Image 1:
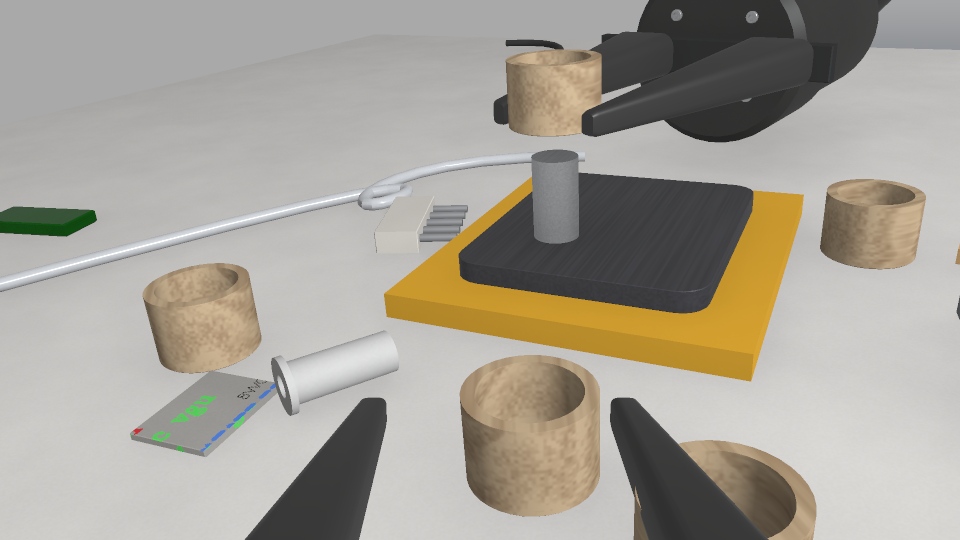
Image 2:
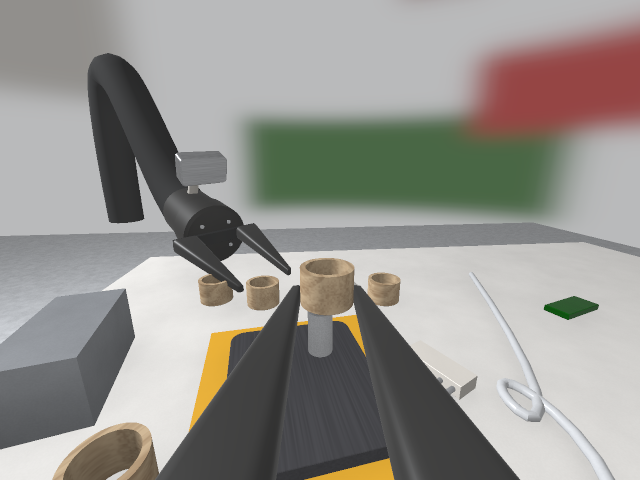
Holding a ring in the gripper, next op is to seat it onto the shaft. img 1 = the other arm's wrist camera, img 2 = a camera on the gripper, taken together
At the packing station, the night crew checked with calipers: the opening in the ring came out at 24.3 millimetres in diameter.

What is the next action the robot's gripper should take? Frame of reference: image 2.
Move the ring 3.9 mm left and 6.1 mm away from the camera. Then slide it straight on.
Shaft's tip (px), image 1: (554, 156)
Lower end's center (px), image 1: (554, 124)
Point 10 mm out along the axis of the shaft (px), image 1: (553, 126)
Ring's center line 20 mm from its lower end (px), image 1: (553, 63)
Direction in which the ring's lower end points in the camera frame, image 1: [0.06, 0.91, 0.41]
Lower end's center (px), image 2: (326, 301)
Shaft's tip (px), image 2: (320, 309)
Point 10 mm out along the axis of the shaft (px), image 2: (320, 295)
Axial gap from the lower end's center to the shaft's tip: 8.7 mm
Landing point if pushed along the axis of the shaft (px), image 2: (326, 315)
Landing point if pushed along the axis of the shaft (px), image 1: (555, 149)
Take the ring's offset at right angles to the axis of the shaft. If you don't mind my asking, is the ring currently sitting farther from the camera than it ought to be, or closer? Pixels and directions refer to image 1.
farther
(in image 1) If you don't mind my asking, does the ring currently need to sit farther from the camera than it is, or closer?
closer
